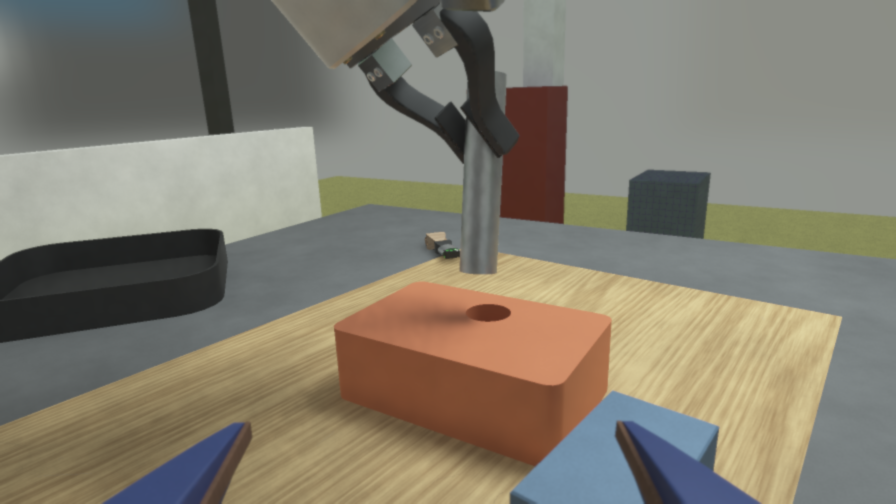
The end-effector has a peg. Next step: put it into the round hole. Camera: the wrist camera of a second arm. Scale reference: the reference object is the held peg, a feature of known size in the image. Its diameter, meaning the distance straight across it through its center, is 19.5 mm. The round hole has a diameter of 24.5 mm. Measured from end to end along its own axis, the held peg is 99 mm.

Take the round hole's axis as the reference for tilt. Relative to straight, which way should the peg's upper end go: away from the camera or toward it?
Its upper end should go toward the camera.
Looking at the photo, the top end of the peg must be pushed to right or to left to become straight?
left
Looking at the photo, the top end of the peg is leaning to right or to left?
right
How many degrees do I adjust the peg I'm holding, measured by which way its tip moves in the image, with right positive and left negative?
3°
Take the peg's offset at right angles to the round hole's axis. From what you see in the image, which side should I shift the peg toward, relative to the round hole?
The right
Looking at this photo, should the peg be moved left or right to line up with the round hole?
It should be moved right.
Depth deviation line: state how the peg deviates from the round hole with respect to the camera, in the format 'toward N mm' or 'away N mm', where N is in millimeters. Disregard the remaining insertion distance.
toward 3 mm
